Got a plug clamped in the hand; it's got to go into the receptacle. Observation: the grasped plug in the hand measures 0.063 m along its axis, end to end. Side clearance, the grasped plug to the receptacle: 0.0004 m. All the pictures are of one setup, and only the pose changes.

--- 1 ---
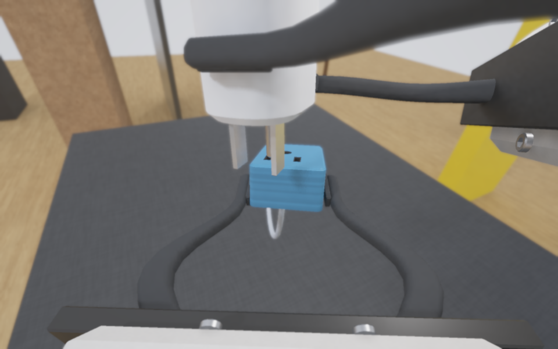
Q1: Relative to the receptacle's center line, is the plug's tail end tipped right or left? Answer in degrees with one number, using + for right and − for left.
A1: -2

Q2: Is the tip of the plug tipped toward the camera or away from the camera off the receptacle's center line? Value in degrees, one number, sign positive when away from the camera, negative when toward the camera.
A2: 7

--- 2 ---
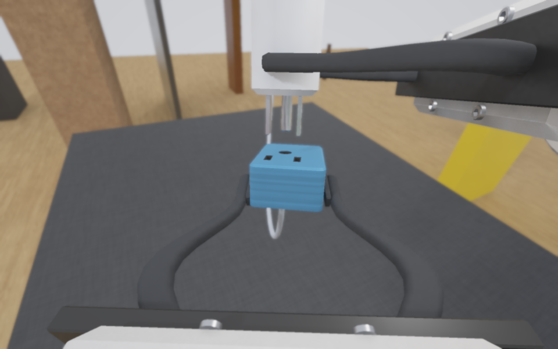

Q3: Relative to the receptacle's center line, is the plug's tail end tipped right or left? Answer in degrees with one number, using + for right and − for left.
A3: 0

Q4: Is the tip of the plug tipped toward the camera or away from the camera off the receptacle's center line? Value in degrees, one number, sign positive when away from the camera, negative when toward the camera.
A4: 0

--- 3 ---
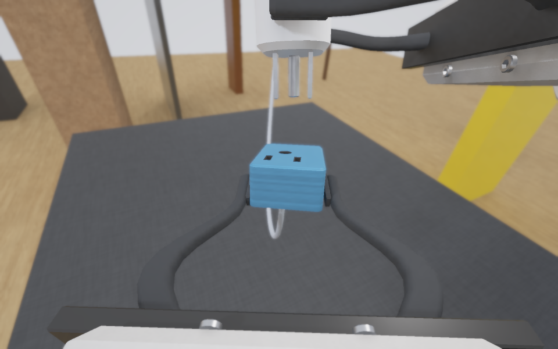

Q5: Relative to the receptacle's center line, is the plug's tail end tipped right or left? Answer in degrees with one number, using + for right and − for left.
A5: -3

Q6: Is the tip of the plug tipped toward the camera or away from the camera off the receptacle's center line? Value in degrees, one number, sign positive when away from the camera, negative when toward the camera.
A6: 1

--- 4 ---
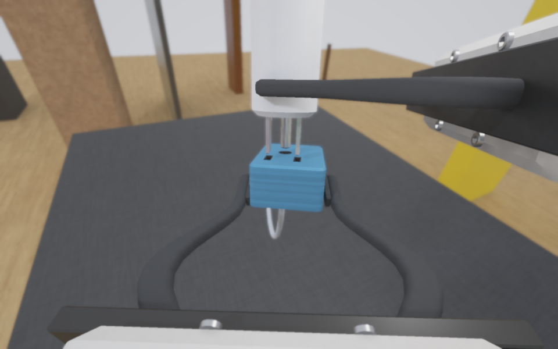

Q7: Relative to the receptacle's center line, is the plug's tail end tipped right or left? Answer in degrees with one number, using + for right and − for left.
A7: 0

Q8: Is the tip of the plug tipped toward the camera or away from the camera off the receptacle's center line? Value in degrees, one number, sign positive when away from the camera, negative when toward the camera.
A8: 0

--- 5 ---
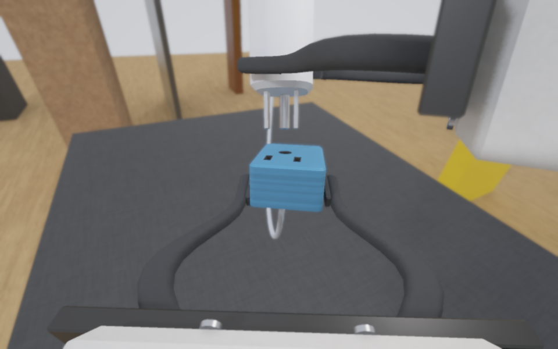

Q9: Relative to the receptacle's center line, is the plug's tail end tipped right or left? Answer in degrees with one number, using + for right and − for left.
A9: -2

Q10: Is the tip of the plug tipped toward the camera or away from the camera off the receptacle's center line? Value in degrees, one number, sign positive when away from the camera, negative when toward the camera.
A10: -9

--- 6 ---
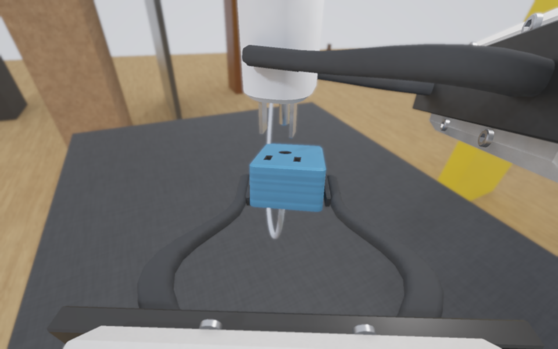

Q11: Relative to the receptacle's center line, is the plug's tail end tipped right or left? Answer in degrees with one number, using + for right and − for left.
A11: -1

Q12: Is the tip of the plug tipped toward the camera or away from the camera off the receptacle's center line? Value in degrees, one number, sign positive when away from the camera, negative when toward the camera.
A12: 15

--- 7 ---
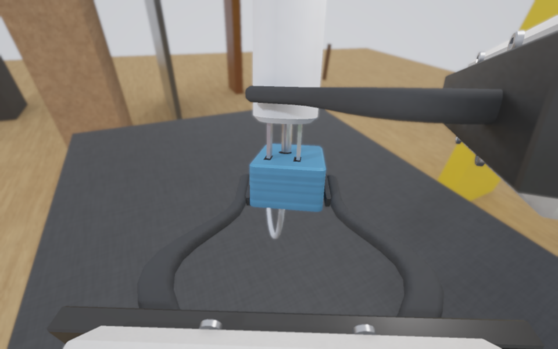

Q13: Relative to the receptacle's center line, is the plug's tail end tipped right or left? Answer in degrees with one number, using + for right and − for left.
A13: 0

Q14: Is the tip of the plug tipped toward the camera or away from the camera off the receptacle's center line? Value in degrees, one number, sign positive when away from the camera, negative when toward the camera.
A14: 0

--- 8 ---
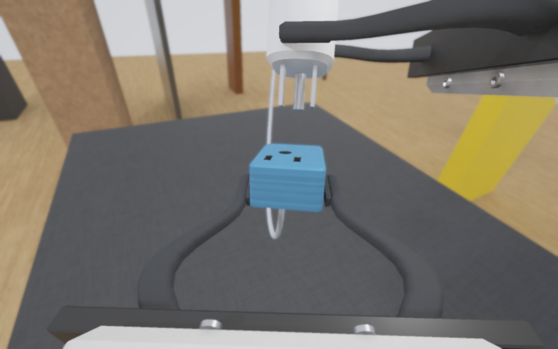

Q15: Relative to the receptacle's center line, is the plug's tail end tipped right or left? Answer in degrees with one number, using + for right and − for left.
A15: 1

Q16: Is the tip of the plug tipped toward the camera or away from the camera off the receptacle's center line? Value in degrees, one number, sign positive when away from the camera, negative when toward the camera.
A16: -11
